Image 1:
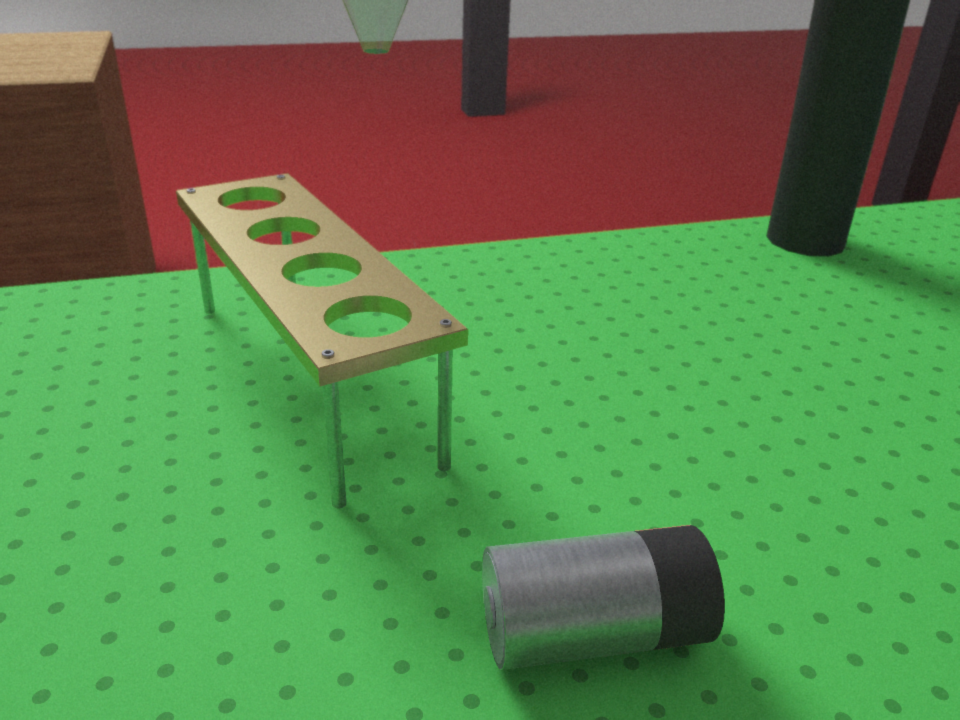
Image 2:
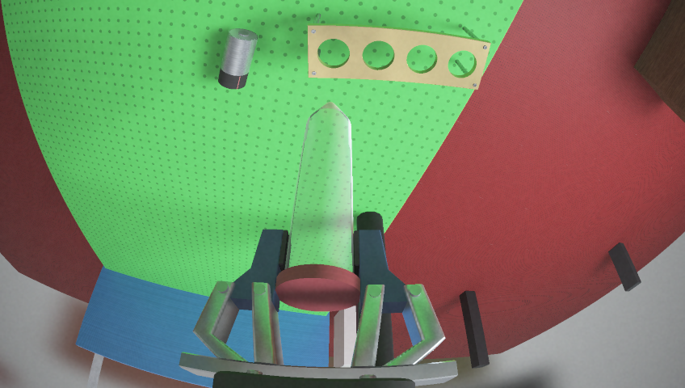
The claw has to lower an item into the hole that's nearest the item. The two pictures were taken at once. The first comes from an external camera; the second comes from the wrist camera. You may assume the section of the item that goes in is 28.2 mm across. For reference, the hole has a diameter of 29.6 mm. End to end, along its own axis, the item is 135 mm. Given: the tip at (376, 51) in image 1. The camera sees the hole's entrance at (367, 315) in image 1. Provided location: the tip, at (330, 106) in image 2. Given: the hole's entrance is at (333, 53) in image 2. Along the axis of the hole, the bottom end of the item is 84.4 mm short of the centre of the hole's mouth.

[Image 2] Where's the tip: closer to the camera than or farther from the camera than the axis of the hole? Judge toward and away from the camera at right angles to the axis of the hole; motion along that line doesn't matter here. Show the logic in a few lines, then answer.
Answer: Image 2: tip at (330, 106), hole at (333, 53)
Image 1: tip at (376, 51), hole at (367, 315)
Let g be the gap along the axis, d the offset away from image 2's camera, and s the offset to the right in image 2
s ≈ 0.7 mm
In image 2 it looks 36.3 mm out along the axis: 0.36 g + 0.93 d = 36.3
In image 1 it looks 75.5 mm out along the axis: 0.88 g + 0.17 d + 0.45 s = 75.5
Solving: g = 84.2 mm, d = 6.4 mm
Answer: farther
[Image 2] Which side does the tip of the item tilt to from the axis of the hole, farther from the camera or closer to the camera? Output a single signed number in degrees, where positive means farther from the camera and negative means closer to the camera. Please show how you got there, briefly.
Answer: If it were straight, the item would be seen about 31° from end-on
It's seen about 32° from end-on
Its rear end leans 32 - 31 = 1° farther from the camera, so its tip points closer to the camera
Answer: -1
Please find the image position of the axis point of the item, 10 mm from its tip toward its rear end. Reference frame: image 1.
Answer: (375, 13)
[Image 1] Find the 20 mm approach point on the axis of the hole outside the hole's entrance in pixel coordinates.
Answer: (365, 261)
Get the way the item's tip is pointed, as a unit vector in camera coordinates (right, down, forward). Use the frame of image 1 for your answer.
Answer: [-0.04, 0.85, 0.52]
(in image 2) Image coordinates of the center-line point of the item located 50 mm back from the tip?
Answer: (326, 153)
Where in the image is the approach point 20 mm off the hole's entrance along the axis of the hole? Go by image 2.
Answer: (332, 62)
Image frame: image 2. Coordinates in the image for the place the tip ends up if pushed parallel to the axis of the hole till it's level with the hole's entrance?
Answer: (333, 60)
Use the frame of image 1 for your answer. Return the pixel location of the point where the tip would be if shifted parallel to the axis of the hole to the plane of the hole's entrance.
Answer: (384, 311)
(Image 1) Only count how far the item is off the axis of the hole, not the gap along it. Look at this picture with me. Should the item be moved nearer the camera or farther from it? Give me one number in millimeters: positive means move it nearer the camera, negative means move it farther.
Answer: +2.9 mm
